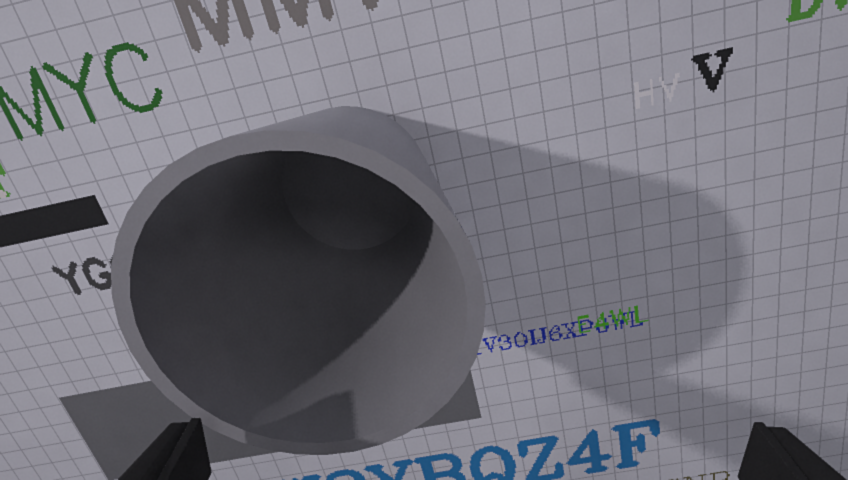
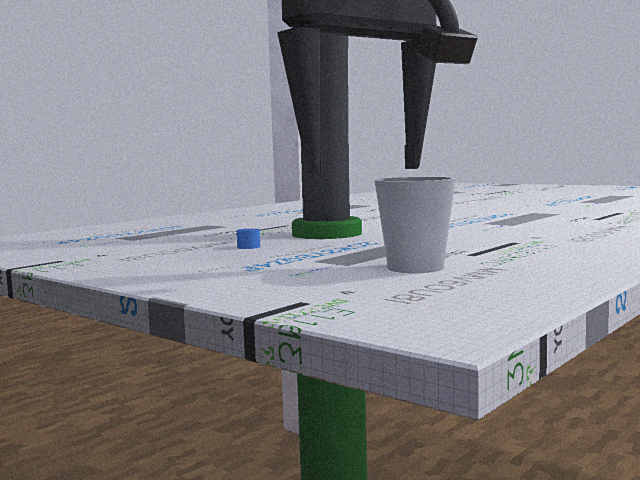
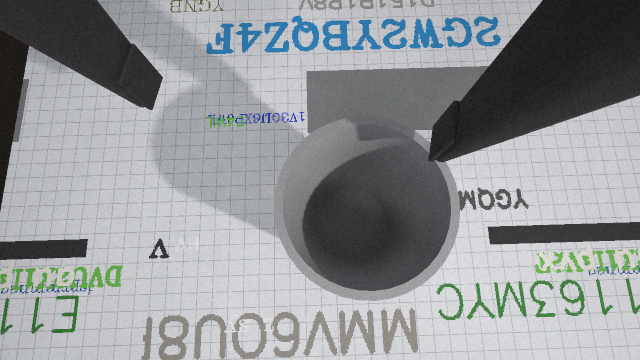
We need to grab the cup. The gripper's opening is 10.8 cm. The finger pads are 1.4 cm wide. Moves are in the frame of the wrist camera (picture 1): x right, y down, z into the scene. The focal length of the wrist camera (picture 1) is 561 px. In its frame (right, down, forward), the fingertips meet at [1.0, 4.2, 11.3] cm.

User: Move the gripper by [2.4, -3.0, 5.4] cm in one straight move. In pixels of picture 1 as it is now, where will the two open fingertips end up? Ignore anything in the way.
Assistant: [356, 279] and [720, 281]

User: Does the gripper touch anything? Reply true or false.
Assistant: true

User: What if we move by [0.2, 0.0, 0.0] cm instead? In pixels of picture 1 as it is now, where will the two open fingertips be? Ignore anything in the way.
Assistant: [218, 444] and [755, 448]

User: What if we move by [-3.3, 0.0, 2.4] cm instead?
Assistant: [110, 408] and [551, 411]
